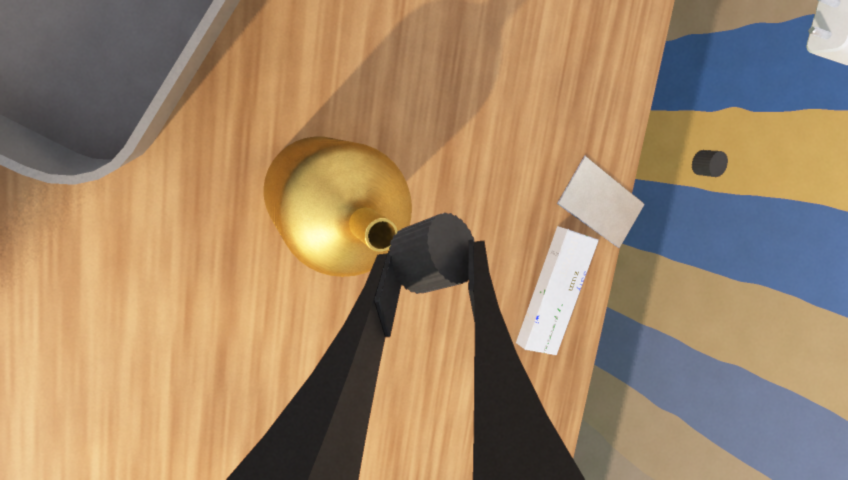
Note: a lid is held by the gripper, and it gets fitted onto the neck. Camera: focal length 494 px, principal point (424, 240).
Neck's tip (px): (381, 235)
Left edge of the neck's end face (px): (365, 236)
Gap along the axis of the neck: 30.2 mm
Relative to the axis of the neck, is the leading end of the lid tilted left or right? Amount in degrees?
24° left
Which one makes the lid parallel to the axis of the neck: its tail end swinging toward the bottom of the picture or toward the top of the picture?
Down
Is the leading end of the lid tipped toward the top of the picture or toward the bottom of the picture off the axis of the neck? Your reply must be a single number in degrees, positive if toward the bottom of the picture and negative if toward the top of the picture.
+24
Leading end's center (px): (415, 260)
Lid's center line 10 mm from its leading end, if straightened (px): (432, 272)
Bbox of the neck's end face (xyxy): [365, 218, 398, 252]
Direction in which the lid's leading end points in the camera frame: [-0.69, 0.24, 0.68]
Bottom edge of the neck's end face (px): (382, 252)
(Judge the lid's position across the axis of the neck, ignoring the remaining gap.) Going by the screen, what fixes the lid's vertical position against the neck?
Bring it lower
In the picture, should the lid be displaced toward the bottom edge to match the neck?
Yes
